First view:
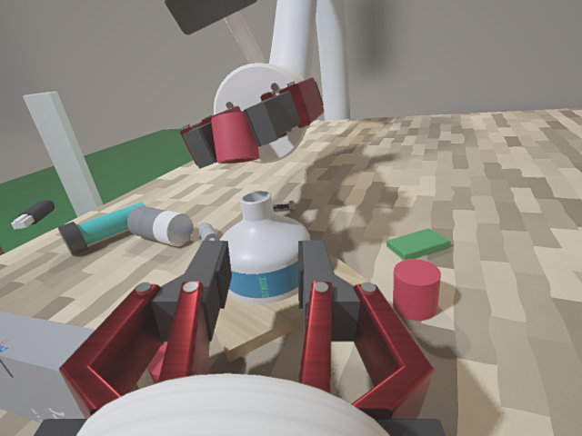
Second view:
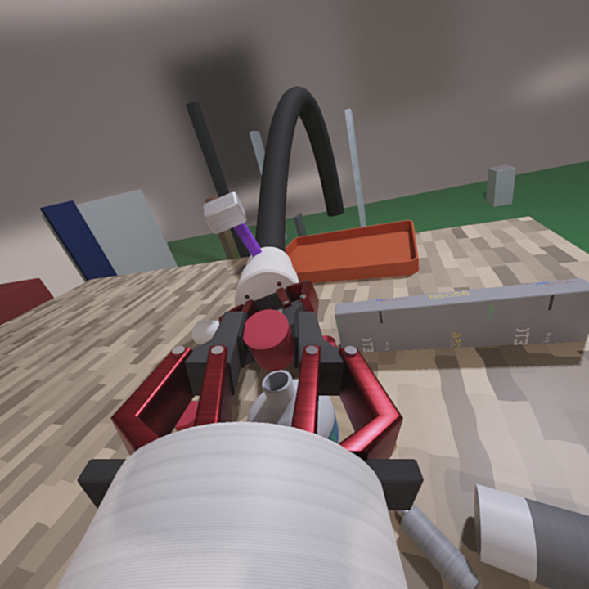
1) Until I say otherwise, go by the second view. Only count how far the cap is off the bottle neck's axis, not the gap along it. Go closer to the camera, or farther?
Farther.
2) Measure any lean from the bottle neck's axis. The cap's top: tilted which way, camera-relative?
Toward the camera.
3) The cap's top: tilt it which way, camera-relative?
Away from the camera.
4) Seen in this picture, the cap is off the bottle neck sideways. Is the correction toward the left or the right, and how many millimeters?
Toward the left, 5.0 mm
